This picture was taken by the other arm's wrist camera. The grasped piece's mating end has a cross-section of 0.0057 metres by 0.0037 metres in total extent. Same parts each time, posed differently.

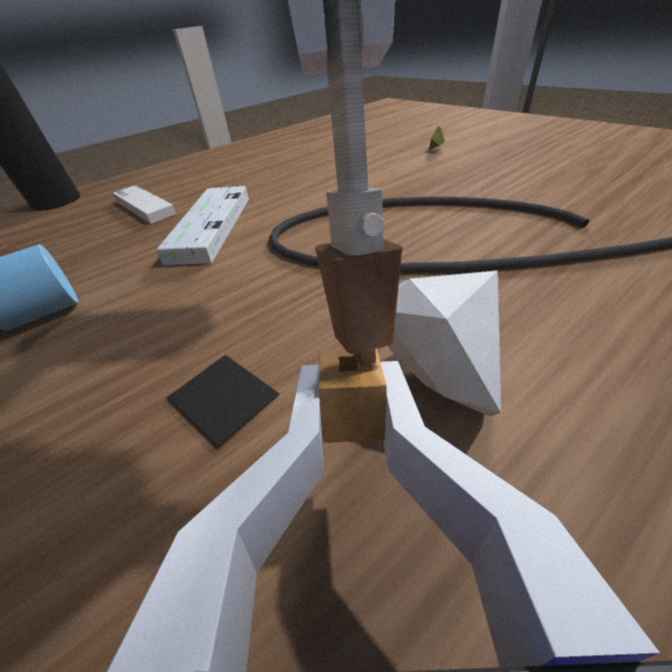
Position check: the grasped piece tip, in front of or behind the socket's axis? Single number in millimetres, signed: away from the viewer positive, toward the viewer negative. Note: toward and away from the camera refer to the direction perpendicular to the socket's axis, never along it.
1.1

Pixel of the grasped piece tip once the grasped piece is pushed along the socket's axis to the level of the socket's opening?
[364, 360]

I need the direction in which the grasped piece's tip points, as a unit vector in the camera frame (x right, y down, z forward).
[0.10, 0.89, 0.45]

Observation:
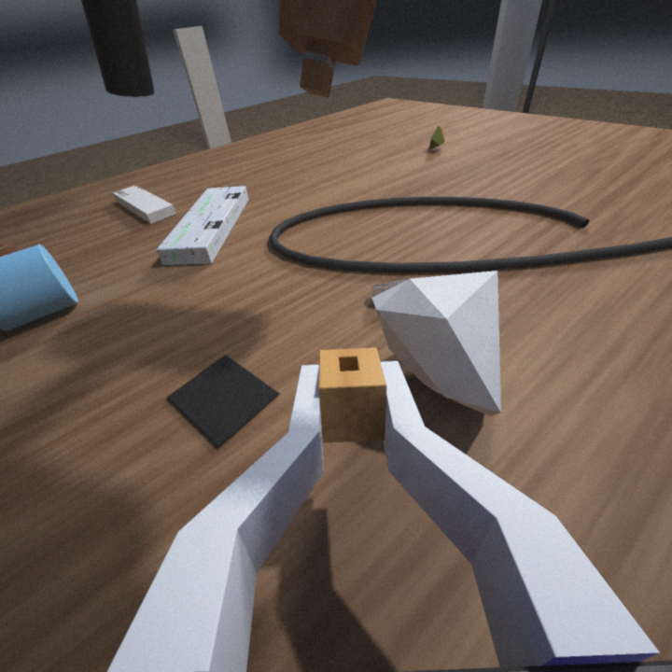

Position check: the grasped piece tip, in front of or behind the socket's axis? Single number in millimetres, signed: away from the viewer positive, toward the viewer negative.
-3.8

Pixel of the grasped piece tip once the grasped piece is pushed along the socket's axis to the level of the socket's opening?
[329, 372]

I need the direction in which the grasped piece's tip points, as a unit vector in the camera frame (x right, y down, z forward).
[-0.20, 0.87, 0.45]

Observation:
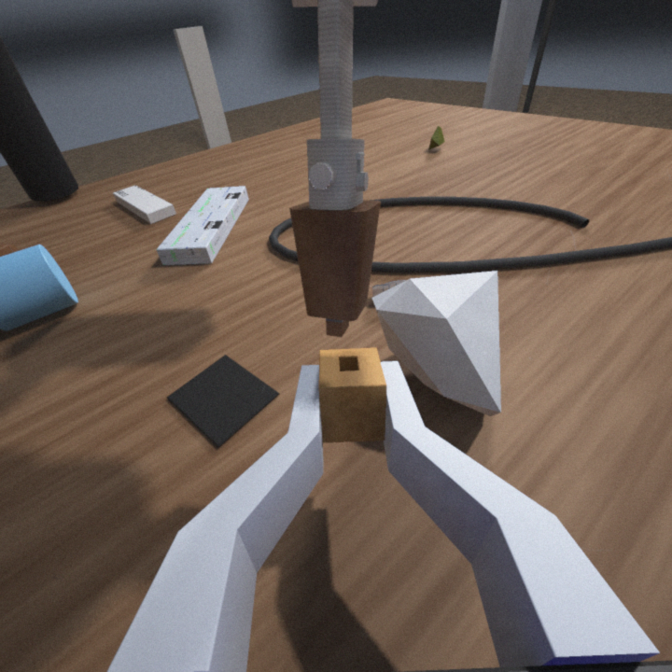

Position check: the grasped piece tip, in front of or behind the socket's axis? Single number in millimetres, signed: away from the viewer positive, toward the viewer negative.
-0.6

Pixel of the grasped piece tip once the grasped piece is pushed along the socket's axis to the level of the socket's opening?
[339, 364]

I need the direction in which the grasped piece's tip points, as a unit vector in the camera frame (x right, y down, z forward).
[0.01, 0.89, 0.46]

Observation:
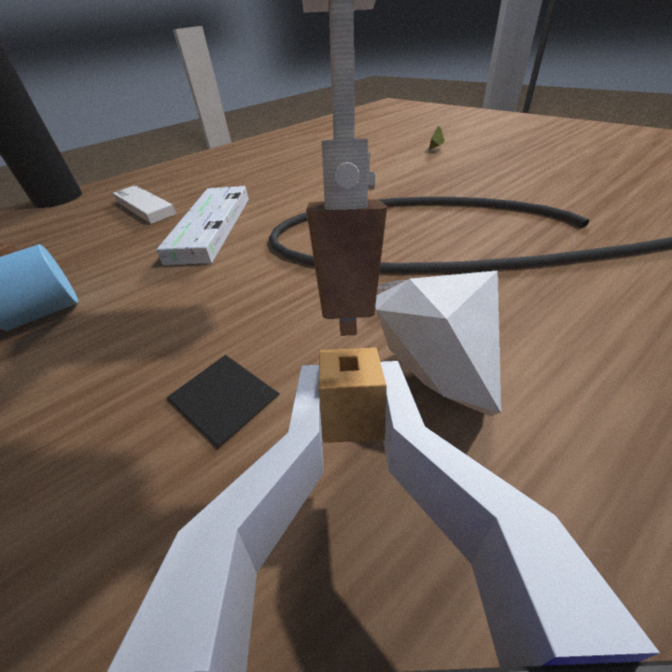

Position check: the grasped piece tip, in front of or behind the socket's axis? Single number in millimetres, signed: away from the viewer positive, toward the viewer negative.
0.0

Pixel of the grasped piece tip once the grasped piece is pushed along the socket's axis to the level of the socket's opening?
[348, 363]

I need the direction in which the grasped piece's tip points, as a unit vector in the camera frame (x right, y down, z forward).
[0.04, 0.89, 0.45]

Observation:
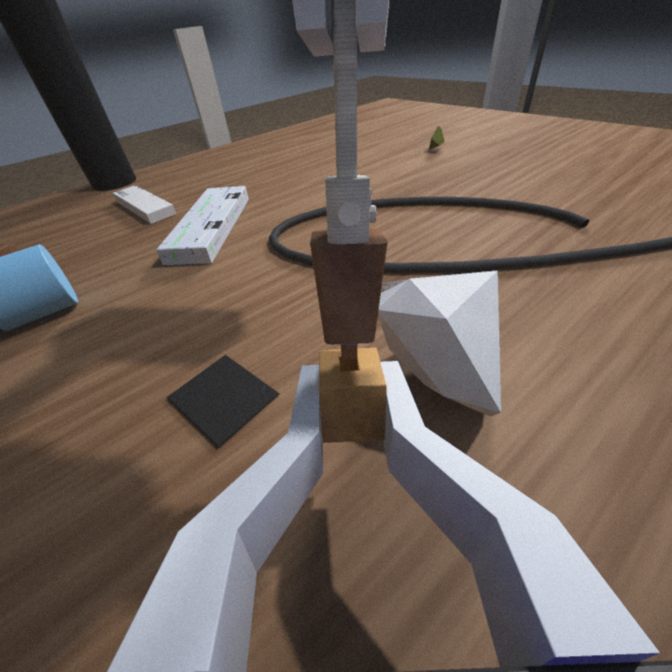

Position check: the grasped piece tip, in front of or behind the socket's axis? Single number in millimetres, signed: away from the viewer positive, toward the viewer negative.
0.0

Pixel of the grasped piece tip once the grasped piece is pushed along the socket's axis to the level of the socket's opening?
[348, 363]

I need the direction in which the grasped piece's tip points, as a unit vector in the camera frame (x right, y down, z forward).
[0.04, 0.89, 0.45]

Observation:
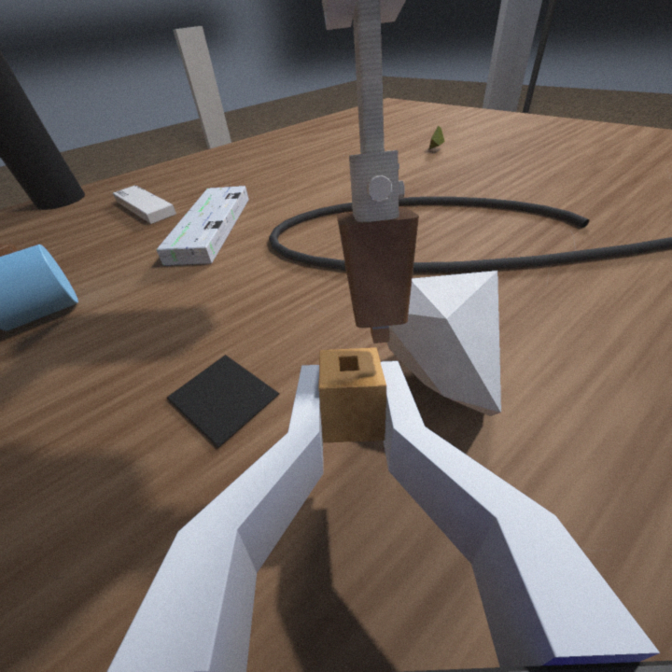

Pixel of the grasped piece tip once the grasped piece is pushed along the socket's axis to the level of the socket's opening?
[379, 362]

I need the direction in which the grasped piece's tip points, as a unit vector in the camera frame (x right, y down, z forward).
[0.10, 0.89, 0.45]

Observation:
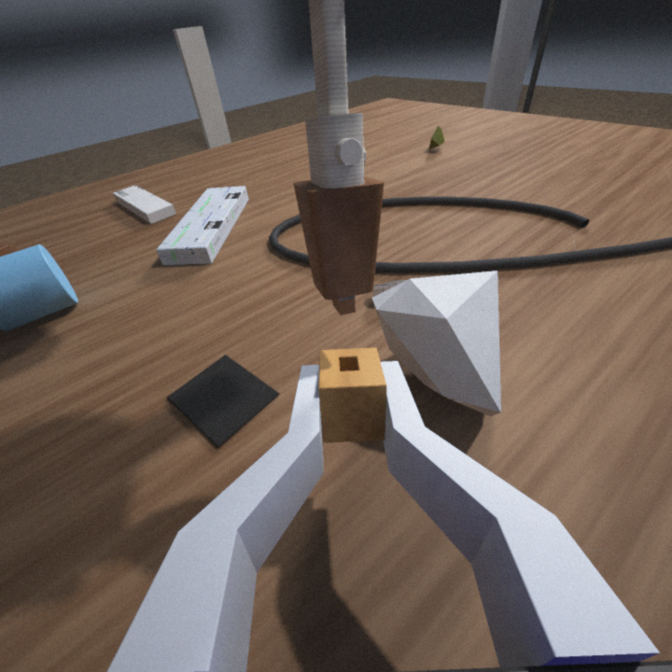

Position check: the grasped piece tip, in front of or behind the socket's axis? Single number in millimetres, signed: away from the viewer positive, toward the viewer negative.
3.1

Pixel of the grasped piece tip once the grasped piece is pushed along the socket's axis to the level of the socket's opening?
[345, 356]

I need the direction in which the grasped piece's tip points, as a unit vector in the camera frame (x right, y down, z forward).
[0.07, 0.86, 0.51]

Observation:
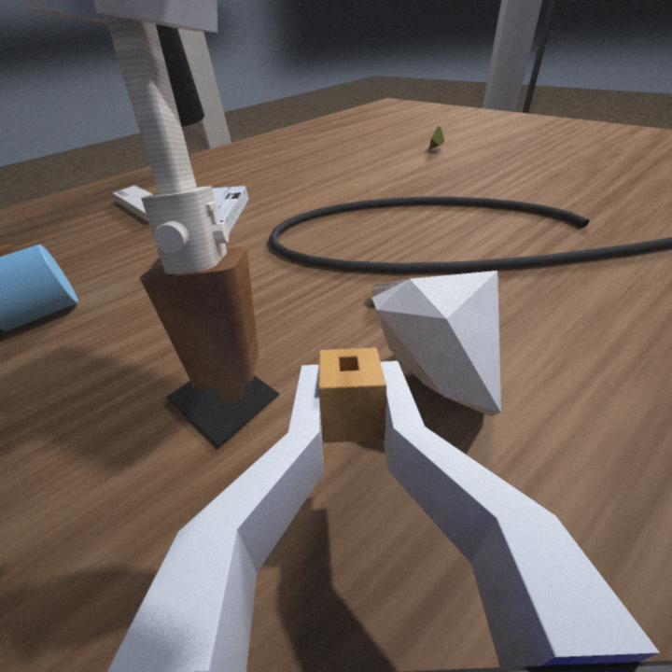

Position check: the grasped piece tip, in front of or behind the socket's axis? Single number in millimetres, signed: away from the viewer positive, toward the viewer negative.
-10.9

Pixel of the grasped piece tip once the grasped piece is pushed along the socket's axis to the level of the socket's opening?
[236, 403]

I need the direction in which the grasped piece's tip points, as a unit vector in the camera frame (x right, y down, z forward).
[0.10, 0.89, 0.45]
